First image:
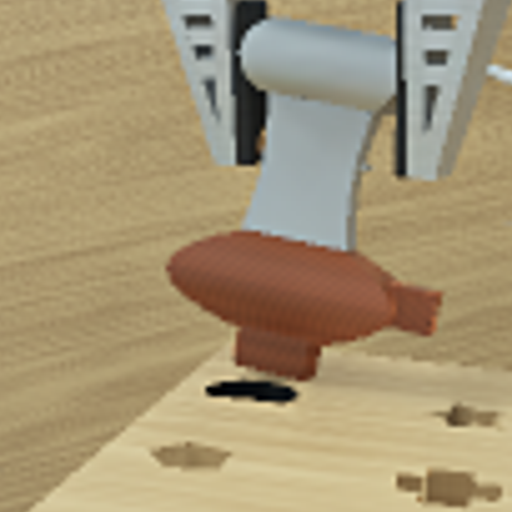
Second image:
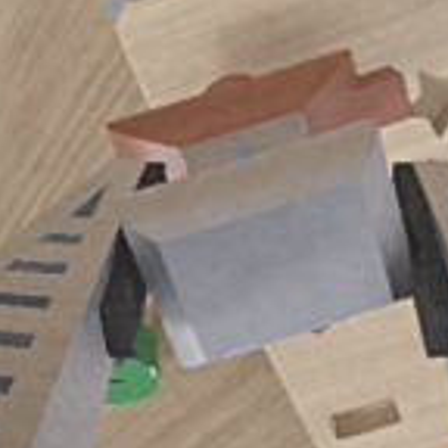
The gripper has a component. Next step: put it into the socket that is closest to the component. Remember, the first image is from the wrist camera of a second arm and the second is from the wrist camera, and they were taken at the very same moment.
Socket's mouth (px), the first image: (251, 392)
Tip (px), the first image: (273, 369)
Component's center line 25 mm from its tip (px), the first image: (303, 219)
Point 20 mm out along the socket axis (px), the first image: (258, 265)
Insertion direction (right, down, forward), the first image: [-0.07, 0.96, 0.27]
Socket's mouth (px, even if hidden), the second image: (254, 166)
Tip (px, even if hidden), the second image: (237, 114)
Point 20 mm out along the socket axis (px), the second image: (255, 227)
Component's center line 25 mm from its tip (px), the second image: (250, 164)
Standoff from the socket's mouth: 1.3 mm
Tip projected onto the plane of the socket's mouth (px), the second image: (237, 111)
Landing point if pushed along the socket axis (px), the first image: (273, 377)
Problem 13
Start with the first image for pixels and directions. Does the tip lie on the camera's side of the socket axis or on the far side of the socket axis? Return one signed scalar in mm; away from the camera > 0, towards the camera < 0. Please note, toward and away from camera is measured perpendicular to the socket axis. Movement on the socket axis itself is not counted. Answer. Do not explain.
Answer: 10.1
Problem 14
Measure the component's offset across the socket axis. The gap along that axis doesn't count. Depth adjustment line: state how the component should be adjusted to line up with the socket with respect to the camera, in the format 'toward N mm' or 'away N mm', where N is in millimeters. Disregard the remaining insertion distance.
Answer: toward 10.1 mm
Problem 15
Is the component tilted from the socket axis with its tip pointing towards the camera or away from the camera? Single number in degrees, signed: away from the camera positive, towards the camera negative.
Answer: -3
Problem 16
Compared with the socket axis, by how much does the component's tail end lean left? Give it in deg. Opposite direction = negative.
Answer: -8
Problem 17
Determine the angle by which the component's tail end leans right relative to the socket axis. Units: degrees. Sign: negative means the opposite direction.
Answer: 8
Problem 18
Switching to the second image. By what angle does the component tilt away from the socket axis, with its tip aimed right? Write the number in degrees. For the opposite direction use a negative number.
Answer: -5
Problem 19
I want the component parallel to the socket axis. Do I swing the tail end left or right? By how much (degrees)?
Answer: 5 degrees left
